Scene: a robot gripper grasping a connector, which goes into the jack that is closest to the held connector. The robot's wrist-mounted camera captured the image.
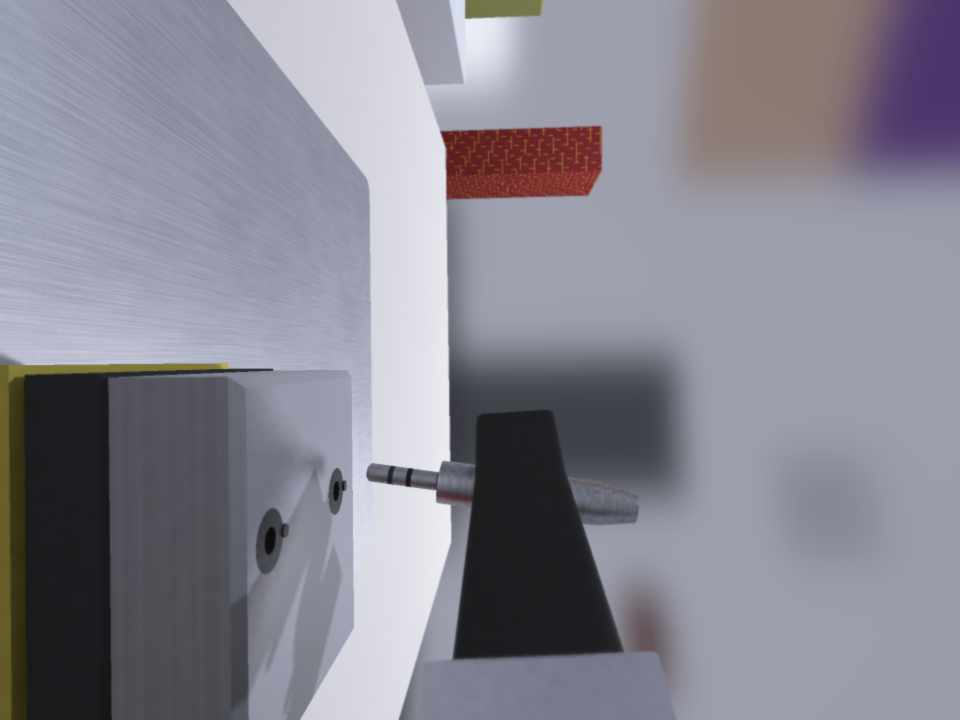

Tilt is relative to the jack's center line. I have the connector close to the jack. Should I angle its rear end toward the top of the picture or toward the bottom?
Top

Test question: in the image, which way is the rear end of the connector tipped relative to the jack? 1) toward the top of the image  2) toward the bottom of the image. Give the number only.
2

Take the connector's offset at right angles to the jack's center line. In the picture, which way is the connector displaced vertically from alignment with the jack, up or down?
Up
